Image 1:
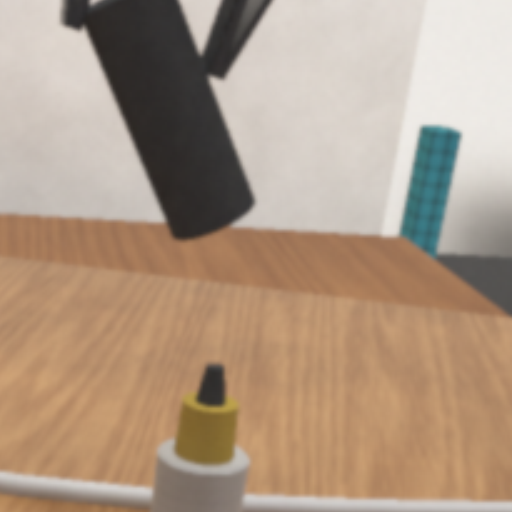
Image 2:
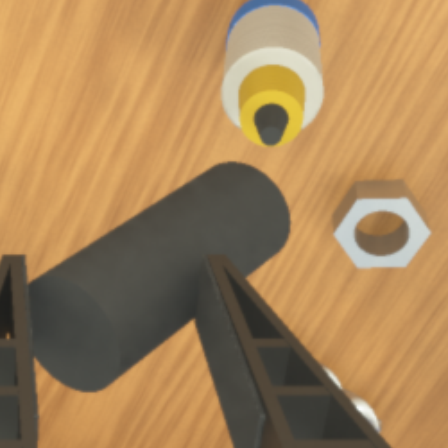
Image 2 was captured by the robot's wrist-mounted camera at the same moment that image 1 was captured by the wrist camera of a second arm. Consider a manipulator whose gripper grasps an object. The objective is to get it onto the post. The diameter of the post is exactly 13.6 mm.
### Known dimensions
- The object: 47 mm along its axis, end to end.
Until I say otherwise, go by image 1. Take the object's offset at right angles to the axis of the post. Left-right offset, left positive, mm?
4.3 mm
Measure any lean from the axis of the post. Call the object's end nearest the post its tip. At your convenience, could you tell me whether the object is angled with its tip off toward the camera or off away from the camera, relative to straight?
Away
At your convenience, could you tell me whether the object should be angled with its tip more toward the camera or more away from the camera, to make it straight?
Toward
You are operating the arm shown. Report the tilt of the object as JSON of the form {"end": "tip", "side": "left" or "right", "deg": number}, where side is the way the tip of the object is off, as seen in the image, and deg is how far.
{"end": "tip", "side": "right", "deg": 28}
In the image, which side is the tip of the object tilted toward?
Right
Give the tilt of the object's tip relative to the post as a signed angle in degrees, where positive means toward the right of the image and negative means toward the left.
+28°
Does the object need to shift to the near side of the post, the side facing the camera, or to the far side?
far
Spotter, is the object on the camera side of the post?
Yes
